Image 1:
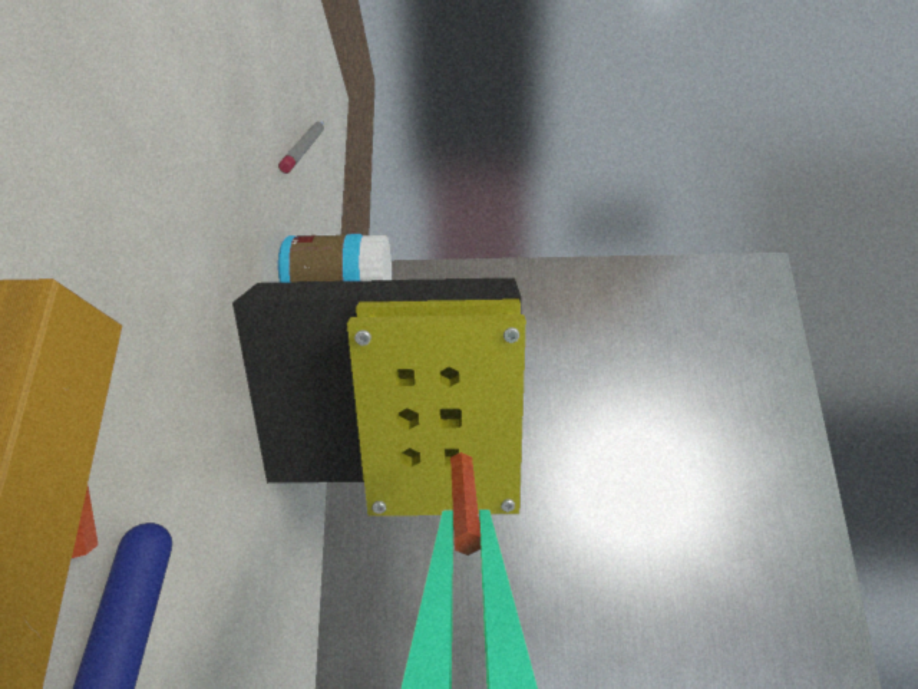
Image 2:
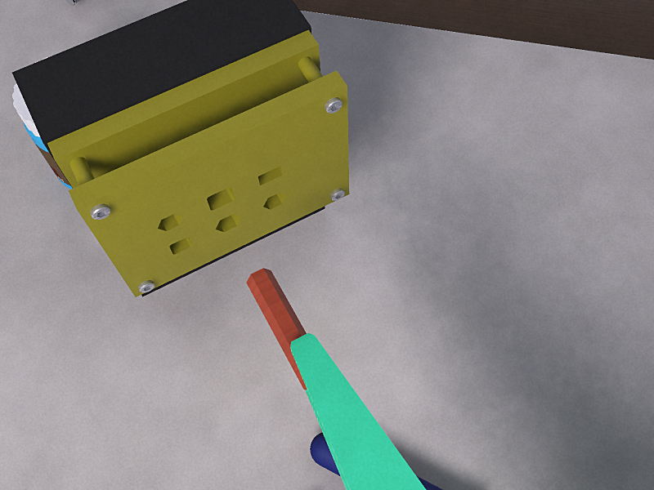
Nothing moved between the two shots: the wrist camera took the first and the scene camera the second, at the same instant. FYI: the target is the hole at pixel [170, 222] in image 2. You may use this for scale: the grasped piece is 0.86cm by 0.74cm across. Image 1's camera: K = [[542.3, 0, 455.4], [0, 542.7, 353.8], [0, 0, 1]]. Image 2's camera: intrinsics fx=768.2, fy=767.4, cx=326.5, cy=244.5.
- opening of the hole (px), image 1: (449, 377)
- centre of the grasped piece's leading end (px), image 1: (461, 462)
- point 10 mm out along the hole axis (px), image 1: (448, 388)
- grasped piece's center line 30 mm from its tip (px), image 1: (466, 521)
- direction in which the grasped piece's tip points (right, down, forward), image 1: [-0.04, -0.39, 0.92]
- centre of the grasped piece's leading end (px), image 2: (258, 276)
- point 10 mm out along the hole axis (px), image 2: (182, 246)
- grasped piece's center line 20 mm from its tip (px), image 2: (287, 328)
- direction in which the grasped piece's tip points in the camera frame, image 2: [-0.47, -0.76, 0.44]
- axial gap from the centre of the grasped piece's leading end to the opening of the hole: 33.7 mm
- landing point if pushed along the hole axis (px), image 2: (214, 194)
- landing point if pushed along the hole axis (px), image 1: (461, 414)

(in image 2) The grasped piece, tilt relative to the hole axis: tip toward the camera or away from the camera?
away

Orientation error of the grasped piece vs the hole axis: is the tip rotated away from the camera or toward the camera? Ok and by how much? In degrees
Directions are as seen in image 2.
away, 2°

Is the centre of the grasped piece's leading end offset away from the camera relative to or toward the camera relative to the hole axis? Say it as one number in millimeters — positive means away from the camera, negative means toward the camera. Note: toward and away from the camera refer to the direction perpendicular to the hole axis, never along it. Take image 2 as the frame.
-3.4

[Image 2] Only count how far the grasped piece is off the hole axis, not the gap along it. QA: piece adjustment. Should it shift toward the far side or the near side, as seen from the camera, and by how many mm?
Far side, 3.4 mm

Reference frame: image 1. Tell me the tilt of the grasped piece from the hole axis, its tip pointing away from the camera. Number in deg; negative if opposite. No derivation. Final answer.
0

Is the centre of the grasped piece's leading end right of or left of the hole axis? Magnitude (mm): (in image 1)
right, 4.9 mm

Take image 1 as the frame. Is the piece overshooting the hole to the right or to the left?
right
